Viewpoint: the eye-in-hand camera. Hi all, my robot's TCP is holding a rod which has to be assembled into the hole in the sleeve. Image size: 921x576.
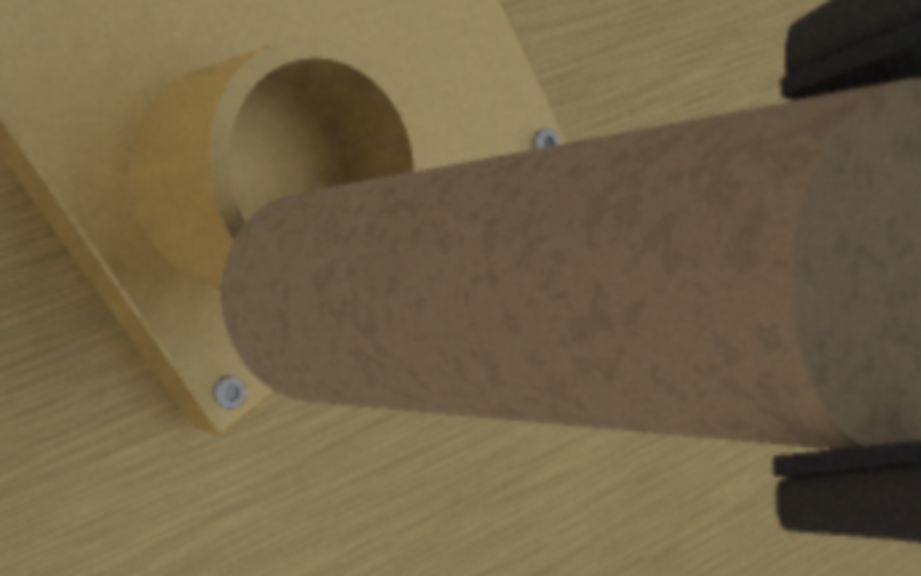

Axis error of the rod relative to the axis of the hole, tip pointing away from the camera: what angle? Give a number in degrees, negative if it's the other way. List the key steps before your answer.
Tip at [316, 299]
50 mm back along its center line: [517, 290]
If it were straight, that would be at [504, 306]
The difference has a component of 14.3 px farther from the camera
At about 7.09 px/mm, that's 14.3 / 7.09 = 2.0 mm
Its rear end leans asin(2.0 / 50) = 2° that way, so its tip points closer to the camera
So: -2
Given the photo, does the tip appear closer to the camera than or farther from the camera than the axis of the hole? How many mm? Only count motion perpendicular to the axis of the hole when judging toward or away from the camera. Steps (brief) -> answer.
Tip at [316, 299], hole at [324, 167]
Gap along the axis ≈ 5.3 mm
Pushed straight in, it lands at [300, 298]
Its miss has a component of 34.7 px closer to the camera
Scale that way ≈ 6.0 px/mm
Offset = 34.7 / 6.0 = 5.8 mm
So: Closer, 5.8 mm
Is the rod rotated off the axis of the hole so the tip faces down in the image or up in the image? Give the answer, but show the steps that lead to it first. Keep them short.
Tip at [316, 299]
50 mm back along its center line: [517, 290]
If it were straight, that would be at [504, 306]
The difference has a component of 15.0 px up in the image
At about 8.74 px/mm, that's 15.0 / 8.74 = 1.7 mm
Its rear end leans asin(1.7 / 50) = 2° that way, so its tip points down in the image
So: Down
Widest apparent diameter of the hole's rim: 217 px
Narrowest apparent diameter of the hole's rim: 183 px
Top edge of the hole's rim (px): [316, 57]
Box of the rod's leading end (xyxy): [221, 192, 402, 402]
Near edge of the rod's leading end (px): [221, 306]
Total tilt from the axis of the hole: 3°
